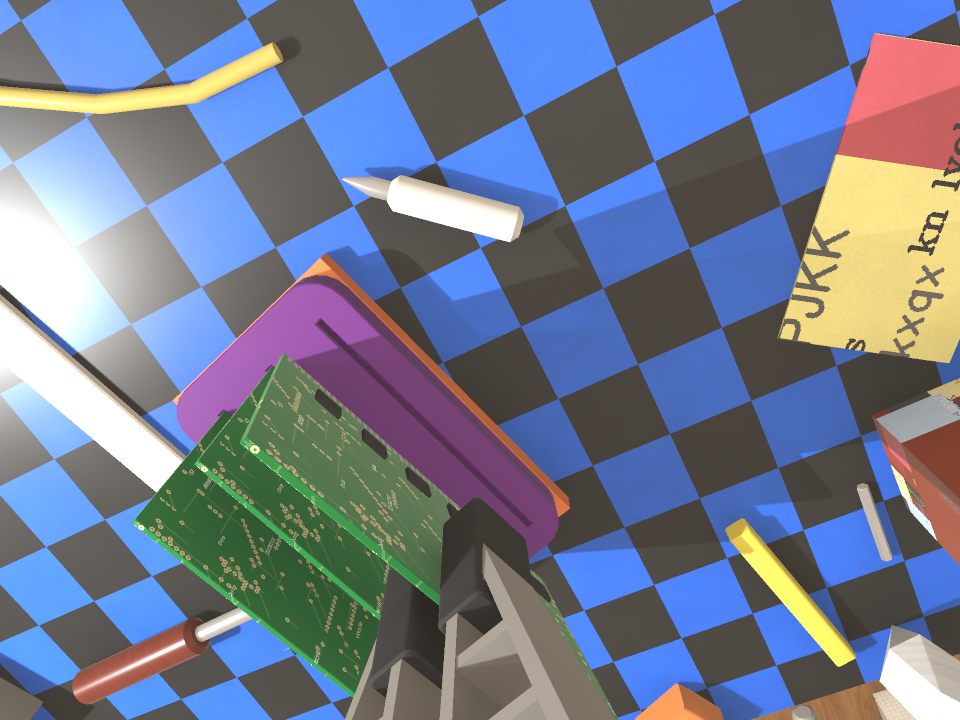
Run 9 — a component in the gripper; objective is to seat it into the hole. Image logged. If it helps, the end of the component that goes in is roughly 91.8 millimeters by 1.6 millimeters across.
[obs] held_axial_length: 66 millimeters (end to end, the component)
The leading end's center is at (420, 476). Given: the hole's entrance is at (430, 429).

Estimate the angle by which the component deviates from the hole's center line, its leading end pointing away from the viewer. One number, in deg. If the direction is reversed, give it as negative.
8
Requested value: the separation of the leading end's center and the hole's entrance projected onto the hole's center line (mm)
35.1 mm
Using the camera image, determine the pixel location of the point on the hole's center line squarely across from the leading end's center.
(424, 486)
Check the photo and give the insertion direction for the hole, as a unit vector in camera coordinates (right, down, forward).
[-0.03, -0.33, 0.94]
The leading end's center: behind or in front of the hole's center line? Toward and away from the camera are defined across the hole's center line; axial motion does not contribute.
In front
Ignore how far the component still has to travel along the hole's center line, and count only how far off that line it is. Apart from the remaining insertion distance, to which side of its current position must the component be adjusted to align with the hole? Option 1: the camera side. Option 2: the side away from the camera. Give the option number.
2
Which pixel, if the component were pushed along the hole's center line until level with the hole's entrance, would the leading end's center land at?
(427, 421)
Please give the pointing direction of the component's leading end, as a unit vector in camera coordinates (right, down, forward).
[-0.20, -0.21, 0.96]
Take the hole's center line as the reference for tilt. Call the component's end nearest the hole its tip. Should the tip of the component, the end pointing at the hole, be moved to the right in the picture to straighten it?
Yes
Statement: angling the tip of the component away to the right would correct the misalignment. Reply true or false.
true
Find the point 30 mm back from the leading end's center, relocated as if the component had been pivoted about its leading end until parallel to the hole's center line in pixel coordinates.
(412, 543)
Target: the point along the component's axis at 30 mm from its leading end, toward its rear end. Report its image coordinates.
(435, 526)
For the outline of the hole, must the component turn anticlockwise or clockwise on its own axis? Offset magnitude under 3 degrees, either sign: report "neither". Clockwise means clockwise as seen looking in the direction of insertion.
neither
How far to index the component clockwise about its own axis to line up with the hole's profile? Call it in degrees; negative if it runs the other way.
1
